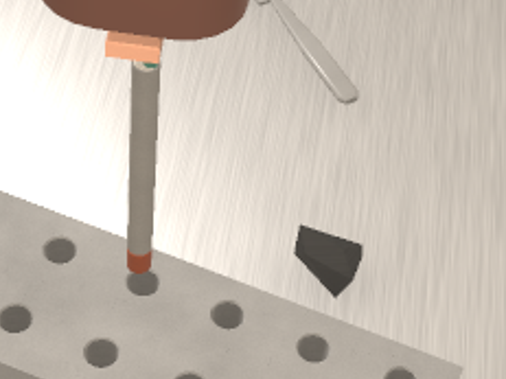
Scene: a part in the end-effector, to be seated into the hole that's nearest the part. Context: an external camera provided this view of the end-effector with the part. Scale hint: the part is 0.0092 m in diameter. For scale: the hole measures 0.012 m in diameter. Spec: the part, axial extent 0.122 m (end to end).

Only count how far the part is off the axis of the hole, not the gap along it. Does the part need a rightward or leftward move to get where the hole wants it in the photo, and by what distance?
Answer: Rightward, 2.0 mm
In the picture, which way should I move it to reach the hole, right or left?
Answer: right
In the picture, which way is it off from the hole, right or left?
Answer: left
